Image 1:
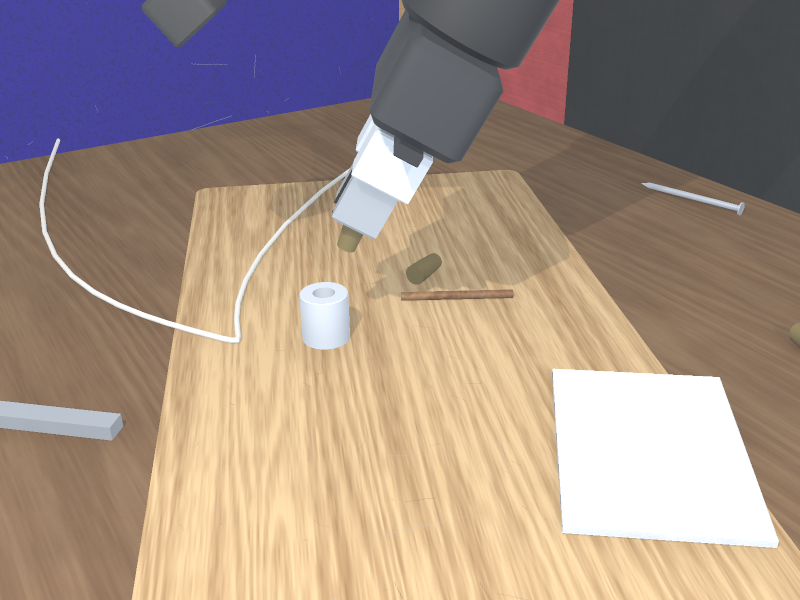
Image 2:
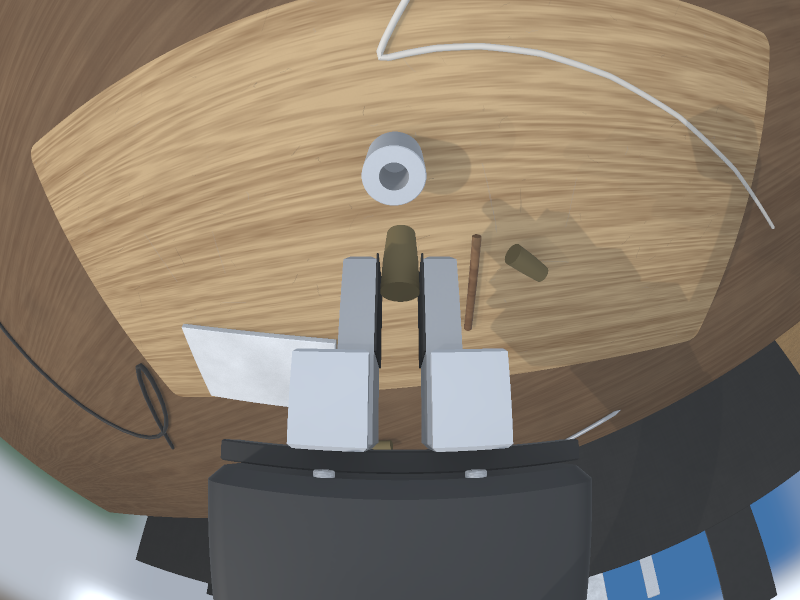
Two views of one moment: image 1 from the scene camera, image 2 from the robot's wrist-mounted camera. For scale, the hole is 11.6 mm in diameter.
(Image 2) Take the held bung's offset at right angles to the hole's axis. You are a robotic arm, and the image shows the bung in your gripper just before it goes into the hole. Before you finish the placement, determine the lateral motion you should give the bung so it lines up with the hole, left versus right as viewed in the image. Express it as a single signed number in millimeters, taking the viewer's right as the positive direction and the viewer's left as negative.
-2.9 mm
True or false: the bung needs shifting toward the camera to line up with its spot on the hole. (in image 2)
True
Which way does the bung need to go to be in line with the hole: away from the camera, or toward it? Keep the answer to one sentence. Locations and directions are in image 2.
It needs to go toward the camera.
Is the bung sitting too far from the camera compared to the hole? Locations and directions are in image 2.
Yes
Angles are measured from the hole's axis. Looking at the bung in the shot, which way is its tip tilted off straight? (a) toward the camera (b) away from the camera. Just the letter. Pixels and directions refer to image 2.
a
